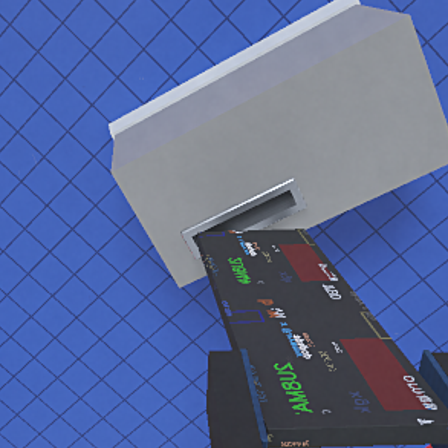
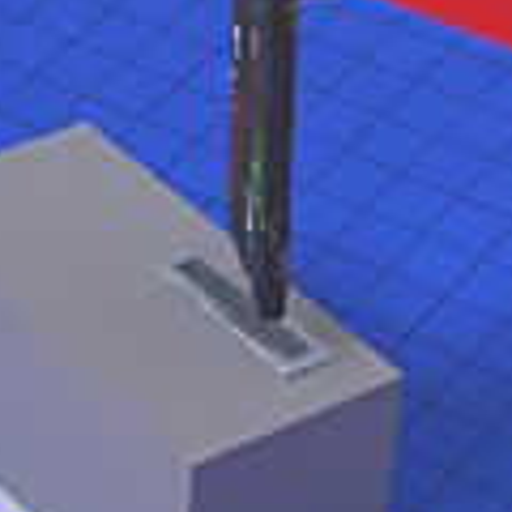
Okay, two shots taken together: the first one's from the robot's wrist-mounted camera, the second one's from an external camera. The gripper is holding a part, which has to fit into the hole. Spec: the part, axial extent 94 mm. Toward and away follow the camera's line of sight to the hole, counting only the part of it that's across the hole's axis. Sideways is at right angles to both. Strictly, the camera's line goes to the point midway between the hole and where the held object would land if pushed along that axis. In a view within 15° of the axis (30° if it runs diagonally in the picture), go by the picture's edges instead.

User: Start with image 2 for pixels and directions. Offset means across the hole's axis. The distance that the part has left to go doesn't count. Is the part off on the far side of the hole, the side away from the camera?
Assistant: Yes

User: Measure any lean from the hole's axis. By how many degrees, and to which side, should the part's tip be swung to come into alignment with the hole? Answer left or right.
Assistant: 2 degrees, left

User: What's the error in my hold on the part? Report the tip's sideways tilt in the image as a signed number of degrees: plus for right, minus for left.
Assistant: 2°

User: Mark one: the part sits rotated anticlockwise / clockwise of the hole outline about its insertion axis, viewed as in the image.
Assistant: clockwise

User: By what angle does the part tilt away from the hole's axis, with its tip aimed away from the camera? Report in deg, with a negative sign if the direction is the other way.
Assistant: -2

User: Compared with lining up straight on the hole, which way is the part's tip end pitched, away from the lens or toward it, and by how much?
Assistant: Toward the lens, 2°

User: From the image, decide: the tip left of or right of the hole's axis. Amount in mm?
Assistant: 1.9 mm right
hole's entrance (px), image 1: (243, 220)
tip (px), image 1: (250, 237)
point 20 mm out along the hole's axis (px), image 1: (254, 246)
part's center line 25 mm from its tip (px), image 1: (269, 270)
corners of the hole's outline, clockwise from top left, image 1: (191, 236), (289, 189), (296, 204), (199, 250)
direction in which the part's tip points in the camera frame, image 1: [-0.01, -0.38, 0.92]
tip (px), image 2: (255, 268)
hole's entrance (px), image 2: (242, 307)
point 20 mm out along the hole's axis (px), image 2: (249, 223)
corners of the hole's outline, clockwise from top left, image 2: (172, 265), (197, 255), (314, 350), (289, 360)
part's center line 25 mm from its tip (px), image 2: (259, 158)
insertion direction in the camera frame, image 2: [-0.12, 0.73, 0.68]
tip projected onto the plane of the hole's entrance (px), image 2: (252, 303)
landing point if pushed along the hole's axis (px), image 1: (246, 226)

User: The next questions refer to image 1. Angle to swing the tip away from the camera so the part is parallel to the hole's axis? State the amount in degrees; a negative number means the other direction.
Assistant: -1
